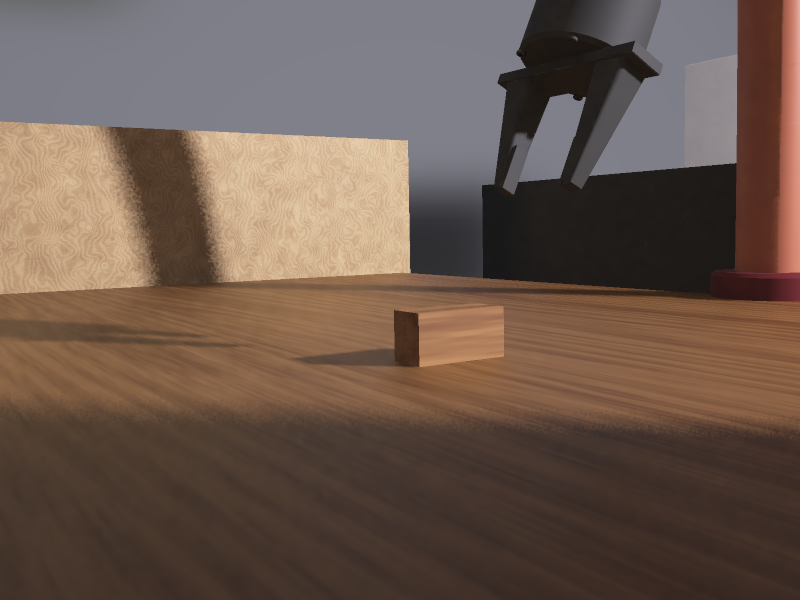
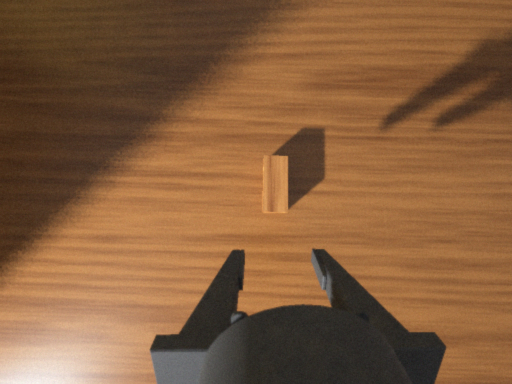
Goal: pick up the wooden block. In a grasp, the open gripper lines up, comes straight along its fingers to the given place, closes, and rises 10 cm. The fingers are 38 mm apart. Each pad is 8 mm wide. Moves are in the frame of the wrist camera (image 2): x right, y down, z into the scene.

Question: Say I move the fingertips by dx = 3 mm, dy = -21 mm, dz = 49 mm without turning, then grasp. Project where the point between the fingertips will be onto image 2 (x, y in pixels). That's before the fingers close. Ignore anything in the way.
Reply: [275, 211]

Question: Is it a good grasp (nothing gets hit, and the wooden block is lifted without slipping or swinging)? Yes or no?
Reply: No

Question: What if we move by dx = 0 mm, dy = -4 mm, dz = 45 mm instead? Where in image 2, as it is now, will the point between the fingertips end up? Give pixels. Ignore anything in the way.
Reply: [272, 233]

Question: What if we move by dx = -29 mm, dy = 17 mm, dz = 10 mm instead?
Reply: [229, 277]
